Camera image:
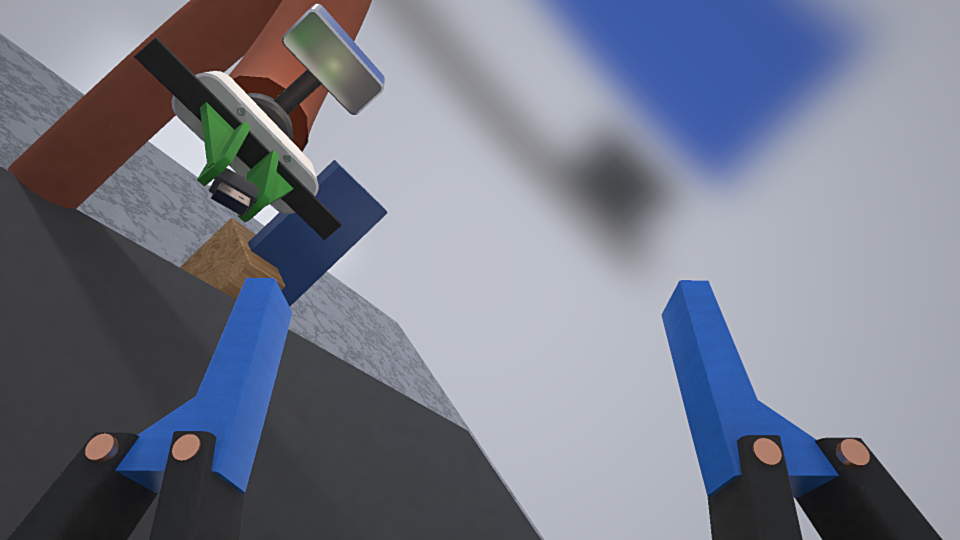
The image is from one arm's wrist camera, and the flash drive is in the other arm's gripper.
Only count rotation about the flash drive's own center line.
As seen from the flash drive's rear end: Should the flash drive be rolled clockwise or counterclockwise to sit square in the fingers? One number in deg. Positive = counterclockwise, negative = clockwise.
14
